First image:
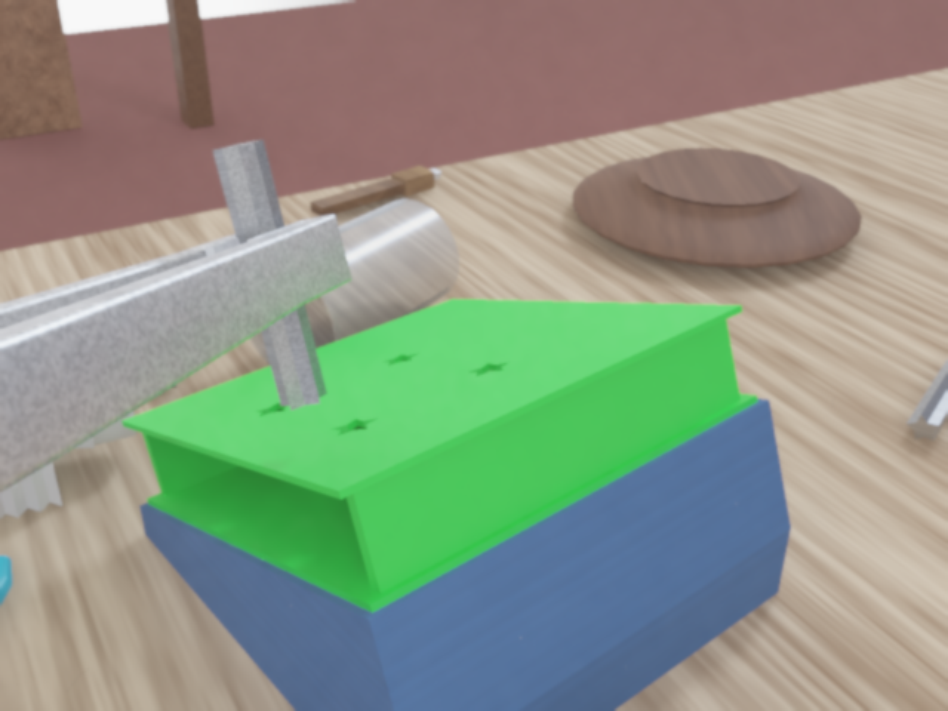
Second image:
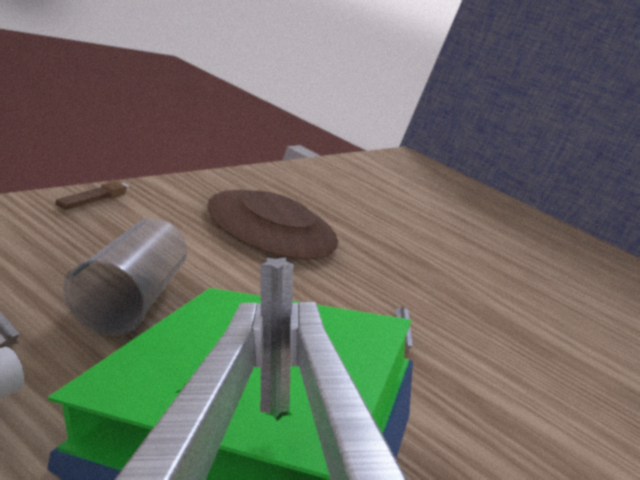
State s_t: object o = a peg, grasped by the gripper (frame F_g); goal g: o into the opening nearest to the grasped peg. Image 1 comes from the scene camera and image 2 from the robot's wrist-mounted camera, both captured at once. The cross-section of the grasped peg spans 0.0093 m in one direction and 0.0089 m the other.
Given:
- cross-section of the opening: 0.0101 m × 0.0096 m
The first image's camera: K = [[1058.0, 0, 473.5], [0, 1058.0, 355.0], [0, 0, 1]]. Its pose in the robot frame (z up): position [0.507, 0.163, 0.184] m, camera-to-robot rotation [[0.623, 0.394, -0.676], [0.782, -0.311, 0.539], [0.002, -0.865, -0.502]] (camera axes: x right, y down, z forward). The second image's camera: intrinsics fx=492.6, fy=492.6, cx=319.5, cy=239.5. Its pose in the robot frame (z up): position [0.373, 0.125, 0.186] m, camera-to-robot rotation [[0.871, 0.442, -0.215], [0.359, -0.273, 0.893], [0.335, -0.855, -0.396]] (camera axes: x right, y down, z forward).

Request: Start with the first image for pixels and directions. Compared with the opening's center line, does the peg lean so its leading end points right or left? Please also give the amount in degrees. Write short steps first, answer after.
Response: Leading end at (304, 401)
50 mm back along its center line: (238, 147)
If it were straight, that would be at (233, 148)
The difference has a component of 4.8 px right
At about 5.52 px/mm, that's 4.8 / 5.52 = 0.9 mm
Its back end leans asin(0.9 / 50) = 1° that way, so its leading end points left
So: 1 deg left
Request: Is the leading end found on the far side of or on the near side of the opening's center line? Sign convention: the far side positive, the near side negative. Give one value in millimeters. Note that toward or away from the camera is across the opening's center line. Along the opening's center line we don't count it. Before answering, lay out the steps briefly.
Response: The first image: leading end at (304, 401), opening at (353, 426)
The second image: leading end at (274, 408), opening at (279, 411)
Let g be the gap along the axis, d the offset away from the first image's camera, and s the offset to the right in the first image
s ≈ -8.2 mm
In the first image it looks 7.2 mm out along the axis: 0.96 g + 0.27 d + 0.01 s = 7.2
In the second image it looks -1.4 mm across the axis (right is positive): -0.62 d + 0.78 s = -1.4
Solving: g = 9.9 mm, d = -8.1 mm
So: -8.1
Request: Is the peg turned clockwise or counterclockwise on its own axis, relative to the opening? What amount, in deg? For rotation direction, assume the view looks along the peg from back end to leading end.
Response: 10 deg counterclockwise
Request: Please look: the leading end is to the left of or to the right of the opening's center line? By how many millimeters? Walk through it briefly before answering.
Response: Leading end at (304, 401), opening at (353, 426)
Gap along the axis ≈ 9.7 mm
Pushed straight in, it lands at (317, 447)
Its miss has a component of 40.8 px left
Scale that way ≈ 5.01 px/mm
Offset = 40.8 / 5.01 = 8.1 mm
So: 8.1 mm left
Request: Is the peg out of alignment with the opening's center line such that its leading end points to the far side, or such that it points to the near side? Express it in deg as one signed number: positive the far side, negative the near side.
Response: +2
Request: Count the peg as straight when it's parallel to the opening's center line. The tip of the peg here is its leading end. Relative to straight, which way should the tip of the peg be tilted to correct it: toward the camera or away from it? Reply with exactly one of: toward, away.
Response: toward
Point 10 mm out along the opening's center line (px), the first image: (341, 380)
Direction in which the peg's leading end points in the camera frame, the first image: [0.20, 0.94, 0.27]
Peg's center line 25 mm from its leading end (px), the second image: (275, 339)
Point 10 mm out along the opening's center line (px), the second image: (278, 386)
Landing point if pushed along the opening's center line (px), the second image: (275, 433)
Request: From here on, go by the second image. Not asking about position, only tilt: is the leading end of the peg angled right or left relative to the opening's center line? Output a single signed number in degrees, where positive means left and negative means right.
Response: +2
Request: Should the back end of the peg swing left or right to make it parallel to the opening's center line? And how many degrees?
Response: 2 deg left
